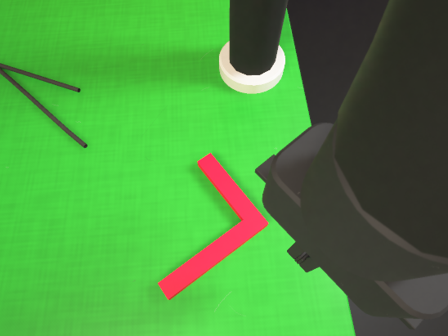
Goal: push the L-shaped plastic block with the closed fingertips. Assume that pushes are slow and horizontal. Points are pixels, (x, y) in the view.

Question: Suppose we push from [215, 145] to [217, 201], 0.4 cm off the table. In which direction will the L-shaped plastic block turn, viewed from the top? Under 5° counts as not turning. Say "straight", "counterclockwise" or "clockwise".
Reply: counterclockwise
